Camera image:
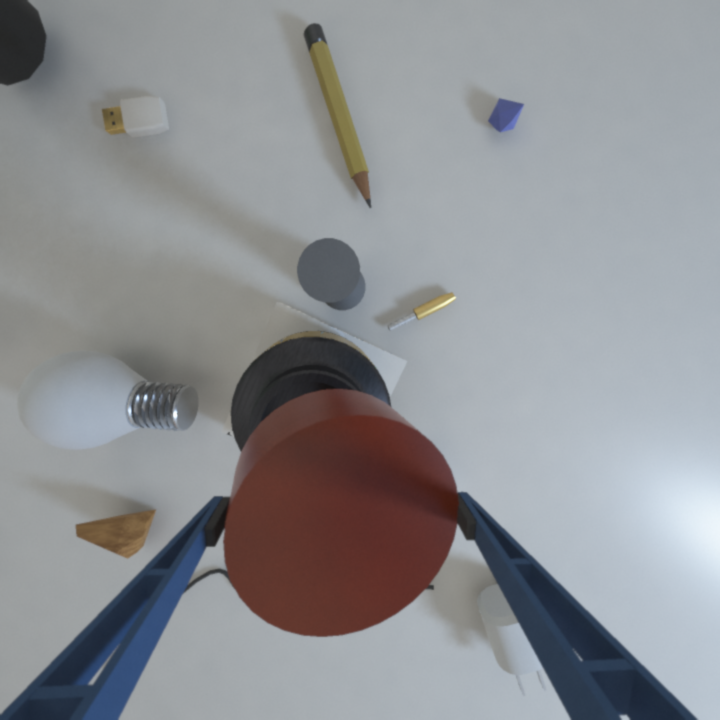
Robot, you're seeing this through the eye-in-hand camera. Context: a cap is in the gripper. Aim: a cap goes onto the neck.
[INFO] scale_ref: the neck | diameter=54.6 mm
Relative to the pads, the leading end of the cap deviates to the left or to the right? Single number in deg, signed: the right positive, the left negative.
-11

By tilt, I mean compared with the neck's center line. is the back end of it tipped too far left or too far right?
right

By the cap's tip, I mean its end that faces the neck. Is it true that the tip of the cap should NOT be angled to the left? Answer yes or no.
yes

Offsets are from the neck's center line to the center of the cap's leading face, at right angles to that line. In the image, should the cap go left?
Yes
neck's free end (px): (311, 431)
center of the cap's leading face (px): (332, 479)
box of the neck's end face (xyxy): [250, 373, 370, 486]
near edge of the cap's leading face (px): (336, 388)
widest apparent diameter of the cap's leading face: 191 px
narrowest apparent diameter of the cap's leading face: 168 px
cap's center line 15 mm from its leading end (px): (341, 505)
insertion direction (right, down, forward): [-0.10, -0.16, 0.98]
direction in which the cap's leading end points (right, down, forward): [-0.25, -0.16, 0.95]
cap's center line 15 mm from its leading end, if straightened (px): (333, 506)
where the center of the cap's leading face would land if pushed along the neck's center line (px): (330, 431)
